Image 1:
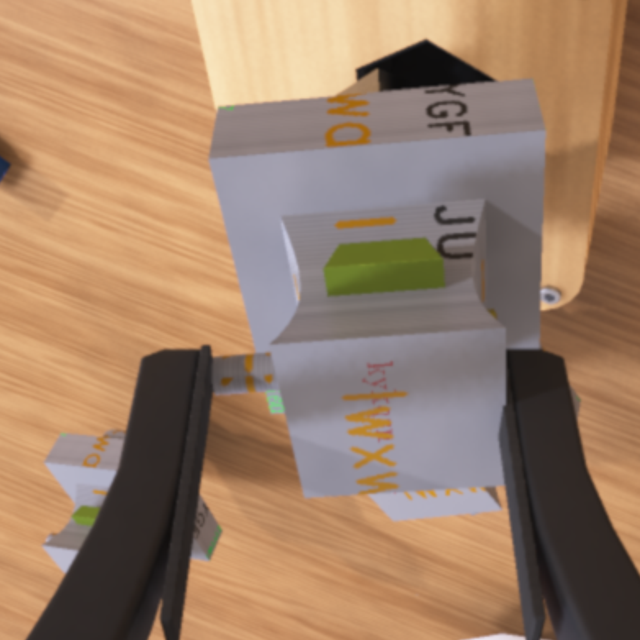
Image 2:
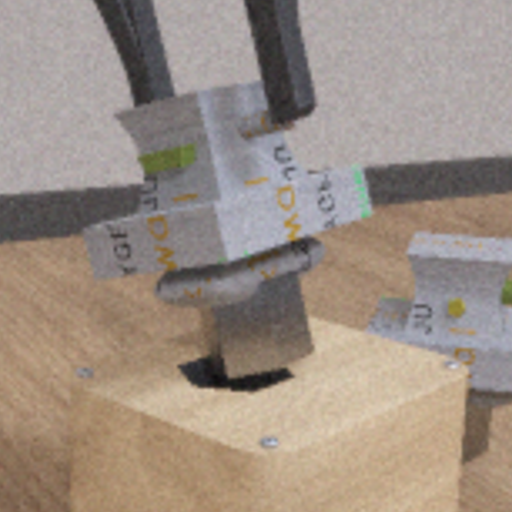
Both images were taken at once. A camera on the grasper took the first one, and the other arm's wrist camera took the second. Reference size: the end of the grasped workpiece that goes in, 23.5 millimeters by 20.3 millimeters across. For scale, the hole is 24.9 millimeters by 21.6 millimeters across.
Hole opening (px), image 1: (429, 111)
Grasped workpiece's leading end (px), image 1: (384, 128)
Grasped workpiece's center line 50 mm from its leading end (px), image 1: (393, 359)
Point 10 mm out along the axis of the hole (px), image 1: (413, 150)
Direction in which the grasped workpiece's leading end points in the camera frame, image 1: [0.00, -0.66, 0.75]
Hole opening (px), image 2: (235, 371)
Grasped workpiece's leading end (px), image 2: (264, 363)
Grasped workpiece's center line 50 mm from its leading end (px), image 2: (211, 138)
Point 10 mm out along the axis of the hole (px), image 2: (236, 328)
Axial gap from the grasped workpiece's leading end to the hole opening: 3.2 mm
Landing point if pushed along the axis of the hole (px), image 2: (263, 376)
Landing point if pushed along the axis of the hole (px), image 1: (389, 116)
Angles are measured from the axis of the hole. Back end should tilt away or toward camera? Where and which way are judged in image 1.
away
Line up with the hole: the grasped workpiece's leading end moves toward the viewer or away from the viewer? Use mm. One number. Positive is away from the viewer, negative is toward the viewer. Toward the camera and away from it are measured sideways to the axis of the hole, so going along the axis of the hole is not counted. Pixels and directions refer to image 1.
-4.1
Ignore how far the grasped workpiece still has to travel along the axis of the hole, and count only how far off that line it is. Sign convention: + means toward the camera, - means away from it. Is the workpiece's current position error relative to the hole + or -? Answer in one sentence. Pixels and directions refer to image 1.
The error is -.
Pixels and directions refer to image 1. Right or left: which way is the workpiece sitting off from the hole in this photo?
left
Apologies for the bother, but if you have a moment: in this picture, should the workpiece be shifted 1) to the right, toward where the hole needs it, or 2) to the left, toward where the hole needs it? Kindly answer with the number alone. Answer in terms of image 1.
1
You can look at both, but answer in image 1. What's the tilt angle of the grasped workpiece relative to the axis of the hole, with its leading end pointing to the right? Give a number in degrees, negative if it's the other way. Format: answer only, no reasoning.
-14.8
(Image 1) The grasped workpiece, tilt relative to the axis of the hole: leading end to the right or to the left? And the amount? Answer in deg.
Left, 14.8°
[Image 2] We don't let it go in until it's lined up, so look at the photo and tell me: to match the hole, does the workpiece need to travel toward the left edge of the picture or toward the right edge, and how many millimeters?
Toward the left edge, 6.2 mm
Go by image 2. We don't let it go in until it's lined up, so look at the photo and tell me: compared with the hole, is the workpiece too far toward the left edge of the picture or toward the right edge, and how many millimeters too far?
Toward the right edge, 6.2 mm
